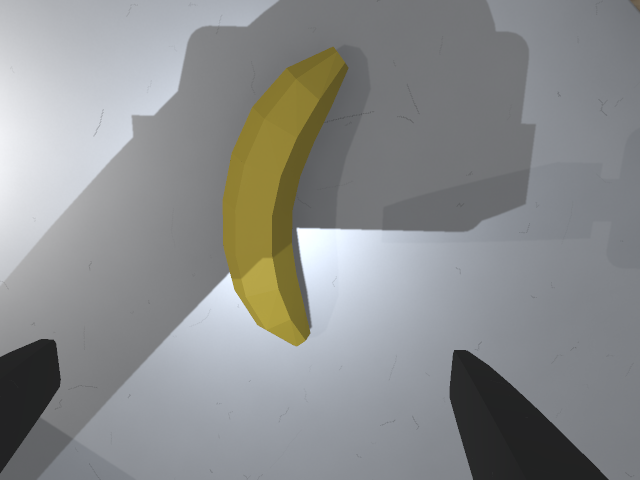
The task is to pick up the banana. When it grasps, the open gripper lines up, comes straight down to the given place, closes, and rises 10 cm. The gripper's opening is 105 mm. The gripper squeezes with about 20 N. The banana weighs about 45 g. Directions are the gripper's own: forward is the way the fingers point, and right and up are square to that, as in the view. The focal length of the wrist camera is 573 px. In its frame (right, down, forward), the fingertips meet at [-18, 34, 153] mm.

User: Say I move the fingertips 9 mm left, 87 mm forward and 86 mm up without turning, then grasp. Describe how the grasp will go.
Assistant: A finger catches its edge, and pushes it aside.

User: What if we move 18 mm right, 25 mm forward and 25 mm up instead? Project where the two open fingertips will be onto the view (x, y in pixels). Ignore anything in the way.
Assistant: [146, 245] and [501, 254]

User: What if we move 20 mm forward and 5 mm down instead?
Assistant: [90, 343] and [436, 353]
